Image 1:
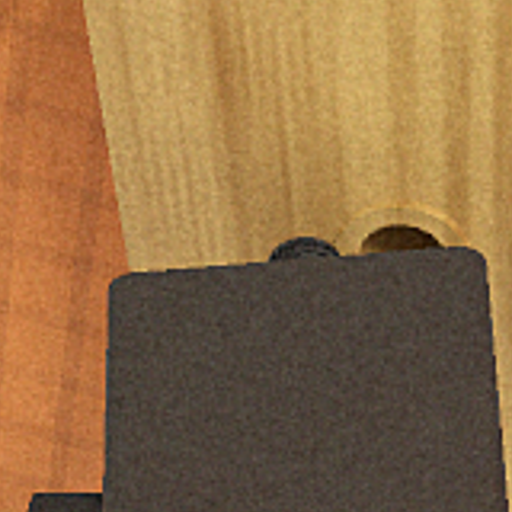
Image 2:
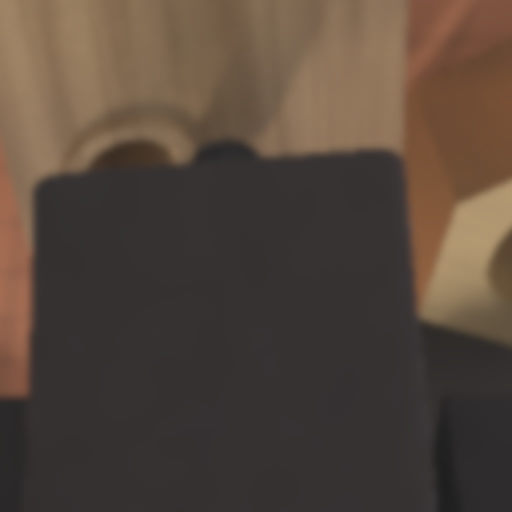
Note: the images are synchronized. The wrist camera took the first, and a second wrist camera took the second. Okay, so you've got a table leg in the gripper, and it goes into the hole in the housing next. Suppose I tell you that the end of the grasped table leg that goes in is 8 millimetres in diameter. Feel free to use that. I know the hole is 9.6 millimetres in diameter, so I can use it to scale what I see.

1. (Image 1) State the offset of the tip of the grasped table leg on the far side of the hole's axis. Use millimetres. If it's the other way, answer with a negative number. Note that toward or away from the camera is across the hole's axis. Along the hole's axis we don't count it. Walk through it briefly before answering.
Image 1: leading end at (304, 263), hole at (401, 267)
Image 2: leading end at (226, 165), hole at (131, 174)
Let g be the gap along the axis, d the offset away from image 1's camera, and s the offset to the right in image 1
s ≈ -9.6 mm
In image 1 it looks 1.7 mm out along the axis: 0.59 g + 0.8 d + 0.04 s = 1.7
In image 2 it looks 1.5 mm out along the axis: 0.76 g - 0.62 d - 0.2 s = 1.5
Solving: g = 1.0 mm, d = 1.9 mm
=> 1.9

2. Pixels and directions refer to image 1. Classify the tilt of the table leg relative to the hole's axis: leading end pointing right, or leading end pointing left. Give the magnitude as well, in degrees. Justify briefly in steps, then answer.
Leading end at (304, 263)
30 mm back along its center line: (312, 489)
If it were straight, that would be at (247, 459)
The difference has a component of 69.9 px right
At about 11.05 px/mm, that's 69.9 / 11.05 = 6.3 mm
Its rear end leans asin(6.3 / 30) = 12° that way, so its leading end points left
=> Left, 12 degrees

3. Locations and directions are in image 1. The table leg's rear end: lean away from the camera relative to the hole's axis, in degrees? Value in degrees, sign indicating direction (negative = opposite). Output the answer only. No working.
4
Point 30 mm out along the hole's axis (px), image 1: (357, 465)
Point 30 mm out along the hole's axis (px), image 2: (191, 412)
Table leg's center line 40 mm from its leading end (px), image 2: (236, 472)
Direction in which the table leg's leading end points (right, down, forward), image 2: [-0.01, -0.79, 0.62]
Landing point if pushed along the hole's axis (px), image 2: (224, 158)
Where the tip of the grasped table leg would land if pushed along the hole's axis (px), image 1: (306, 258)

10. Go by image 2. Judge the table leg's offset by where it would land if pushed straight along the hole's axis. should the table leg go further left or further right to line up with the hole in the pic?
further left

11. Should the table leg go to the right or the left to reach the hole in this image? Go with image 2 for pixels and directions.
The left
